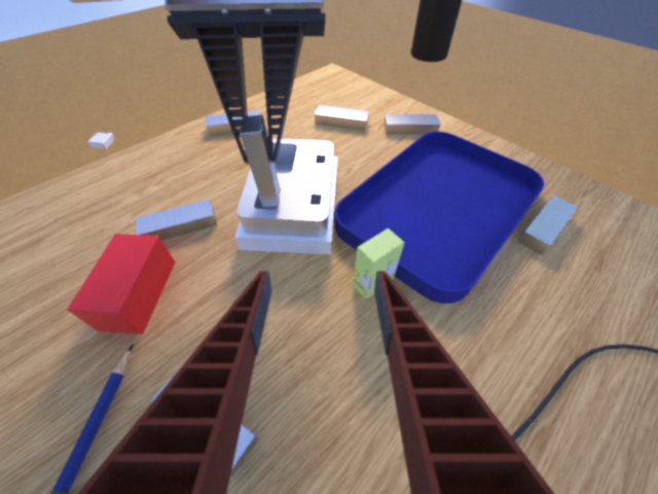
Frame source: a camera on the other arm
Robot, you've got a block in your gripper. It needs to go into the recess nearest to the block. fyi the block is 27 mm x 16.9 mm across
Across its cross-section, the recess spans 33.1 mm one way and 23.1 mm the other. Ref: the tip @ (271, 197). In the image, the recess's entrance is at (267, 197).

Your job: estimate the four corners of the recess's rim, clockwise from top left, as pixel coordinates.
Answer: (259, 185), (281, 186), (276, 209), (253, 208)

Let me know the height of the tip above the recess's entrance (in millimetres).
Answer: 2.1 mm

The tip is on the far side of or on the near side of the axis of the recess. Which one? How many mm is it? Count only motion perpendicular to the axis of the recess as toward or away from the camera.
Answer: Near side, 3.4 mm

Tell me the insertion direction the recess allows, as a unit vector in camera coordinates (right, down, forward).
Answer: [-0.01, 0.61, 0.79]

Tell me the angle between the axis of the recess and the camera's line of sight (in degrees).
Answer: 48°

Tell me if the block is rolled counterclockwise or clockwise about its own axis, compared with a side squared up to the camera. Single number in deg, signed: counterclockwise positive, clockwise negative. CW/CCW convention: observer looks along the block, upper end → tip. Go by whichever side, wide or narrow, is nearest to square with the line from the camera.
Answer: -12

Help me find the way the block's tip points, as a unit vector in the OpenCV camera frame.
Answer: [0.07, 0.63, 0.77]

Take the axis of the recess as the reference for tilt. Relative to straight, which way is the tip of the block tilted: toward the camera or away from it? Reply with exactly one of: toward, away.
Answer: toward

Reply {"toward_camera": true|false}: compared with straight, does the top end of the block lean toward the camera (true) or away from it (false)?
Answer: {"toward_camera": false}

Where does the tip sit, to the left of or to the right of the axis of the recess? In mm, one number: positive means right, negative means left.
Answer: 3.8

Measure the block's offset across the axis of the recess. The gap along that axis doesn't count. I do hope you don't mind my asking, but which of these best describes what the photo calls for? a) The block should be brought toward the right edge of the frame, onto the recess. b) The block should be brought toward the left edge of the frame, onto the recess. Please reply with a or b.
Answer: b

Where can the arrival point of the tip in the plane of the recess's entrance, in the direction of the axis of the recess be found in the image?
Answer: (272, 198)

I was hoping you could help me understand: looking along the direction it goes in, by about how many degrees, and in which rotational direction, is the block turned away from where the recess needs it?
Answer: 8° counterclockwise

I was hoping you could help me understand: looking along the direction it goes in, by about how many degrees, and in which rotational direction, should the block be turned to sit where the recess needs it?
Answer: 8° clockwise
